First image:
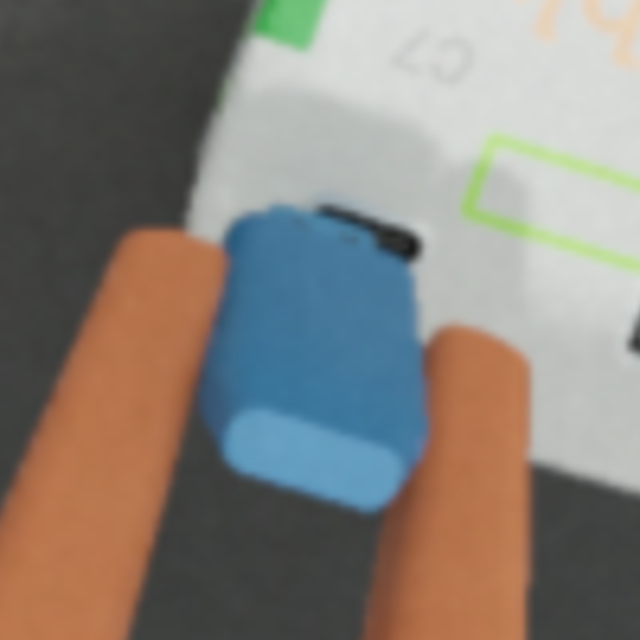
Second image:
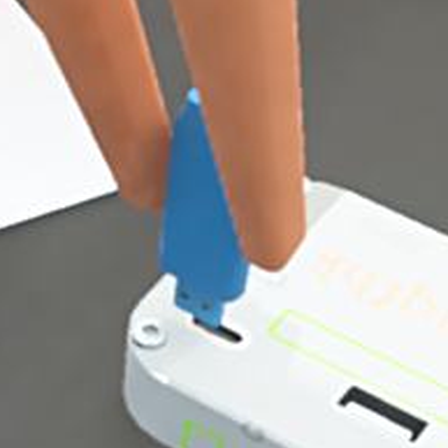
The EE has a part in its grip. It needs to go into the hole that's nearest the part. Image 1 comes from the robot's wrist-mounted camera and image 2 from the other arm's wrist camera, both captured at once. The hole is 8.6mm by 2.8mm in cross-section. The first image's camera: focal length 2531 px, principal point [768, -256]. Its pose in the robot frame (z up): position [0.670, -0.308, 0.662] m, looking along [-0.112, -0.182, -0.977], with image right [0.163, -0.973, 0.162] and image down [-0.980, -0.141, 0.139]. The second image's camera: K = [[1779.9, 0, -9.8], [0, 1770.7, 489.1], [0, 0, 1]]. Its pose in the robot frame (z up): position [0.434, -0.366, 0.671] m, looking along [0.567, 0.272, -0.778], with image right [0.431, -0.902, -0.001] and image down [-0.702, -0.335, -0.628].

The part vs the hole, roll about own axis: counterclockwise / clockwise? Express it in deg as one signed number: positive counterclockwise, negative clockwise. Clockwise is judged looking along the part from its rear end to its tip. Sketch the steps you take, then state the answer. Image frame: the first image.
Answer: Across its tip, its midline runs from [263, 213] to [373, 250]
Matched to the hole, that would run from [263, 214] to [373, 248]
So it's rolled about 1° clockwise
Final answer: -1

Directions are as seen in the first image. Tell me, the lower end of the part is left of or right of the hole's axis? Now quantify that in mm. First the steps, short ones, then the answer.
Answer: Tip at [318, 231], hole at [365, 235]
Gap along the axis ≈ 1.6 mm
Pushed straight in, it lands at [318, 224]
Its miss has a component of 47.0 px left
Scale that way ≈ 14.18 px/mm
Offset = 47.0 / 14.18 = 3.3 mm
Final answer: 3.3 mm left

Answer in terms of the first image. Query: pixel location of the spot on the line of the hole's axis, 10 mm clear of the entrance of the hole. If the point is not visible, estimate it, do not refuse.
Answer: [366, 283]

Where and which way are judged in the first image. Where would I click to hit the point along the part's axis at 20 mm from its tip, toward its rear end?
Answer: [316, 337]

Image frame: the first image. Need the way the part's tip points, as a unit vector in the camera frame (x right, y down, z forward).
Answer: [-0.17, -0.15, 0.98]

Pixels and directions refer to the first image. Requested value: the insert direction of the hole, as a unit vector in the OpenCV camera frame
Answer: [-0.16, -0.14, 0.98]

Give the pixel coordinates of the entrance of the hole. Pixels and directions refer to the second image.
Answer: [217, 329]

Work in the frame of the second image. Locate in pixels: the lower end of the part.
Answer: [197, 312]

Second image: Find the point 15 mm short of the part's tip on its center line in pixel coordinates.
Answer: [207, 237]

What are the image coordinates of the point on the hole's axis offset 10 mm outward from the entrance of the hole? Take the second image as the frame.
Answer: [224, 279]

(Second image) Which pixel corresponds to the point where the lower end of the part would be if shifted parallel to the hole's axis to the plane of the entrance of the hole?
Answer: [196, 320]

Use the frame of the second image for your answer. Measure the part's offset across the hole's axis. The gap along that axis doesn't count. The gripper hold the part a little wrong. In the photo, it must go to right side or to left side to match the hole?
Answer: Right side

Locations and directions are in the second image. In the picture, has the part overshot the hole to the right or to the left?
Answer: It has overshot to the left.
